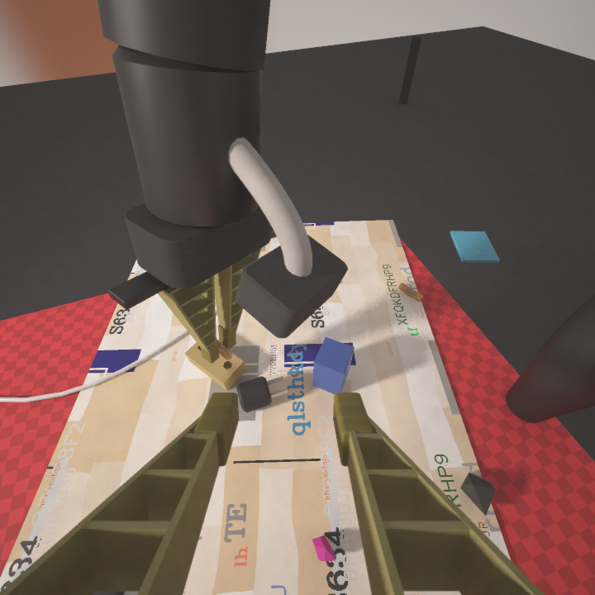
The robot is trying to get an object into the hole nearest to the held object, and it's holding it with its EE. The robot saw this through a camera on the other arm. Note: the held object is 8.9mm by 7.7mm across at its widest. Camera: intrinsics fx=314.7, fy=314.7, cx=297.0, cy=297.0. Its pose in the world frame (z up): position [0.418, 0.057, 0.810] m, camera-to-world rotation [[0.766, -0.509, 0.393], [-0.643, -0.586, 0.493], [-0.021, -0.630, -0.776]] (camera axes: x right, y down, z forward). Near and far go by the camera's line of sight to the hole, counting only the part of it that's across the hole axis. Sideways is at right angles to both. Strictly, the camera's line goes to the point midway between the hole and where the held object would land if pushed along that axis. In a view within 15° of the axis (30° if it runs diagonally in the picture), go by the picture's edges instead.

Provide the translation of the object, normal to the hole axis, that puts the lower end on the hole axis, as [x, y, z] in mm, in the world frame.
[-3.3, -0.1, 0.0]

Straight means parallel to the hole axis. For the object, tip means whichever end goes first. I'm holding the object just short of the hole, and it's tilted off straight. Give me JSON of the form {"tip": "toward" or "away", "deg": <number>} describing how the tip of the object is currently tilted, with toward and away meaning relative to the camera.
{"tip": "away", "deg": 6}

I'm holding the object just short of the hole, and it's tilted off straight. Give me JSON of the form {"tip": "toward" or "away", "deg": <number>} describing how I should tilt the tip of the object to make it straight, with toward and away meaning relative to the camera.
{"tip": "toward", "deg": 6}

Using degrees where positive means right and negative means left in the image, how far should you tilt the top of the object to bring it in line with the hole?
11°

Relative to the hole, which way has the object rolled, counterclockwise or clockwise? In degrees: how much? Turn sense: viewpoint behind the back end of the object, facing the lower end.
Can't tell exactly from this view: probably between 14° clockwise and 15° counterclockwise. I'd look again from closer, or from another side.

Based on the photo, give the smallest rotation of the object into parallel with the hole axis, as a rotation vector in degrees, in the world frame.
[-3, 12, 0]

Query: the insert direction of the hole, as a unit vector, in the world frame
[0.00, 0.00, -1.00]
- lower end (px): (228, 355)
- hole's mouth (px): (227, 365)
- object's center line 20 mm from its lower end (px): (220, 348)
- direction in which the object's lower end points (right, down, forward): [0.15, 0.48, 0.87]
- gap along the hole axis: 13.6 mm
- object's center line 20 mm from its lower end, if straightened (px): (223, 344)
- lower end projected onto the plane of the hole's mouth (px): (230, 362)
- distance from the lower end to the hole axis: 3.4 mm
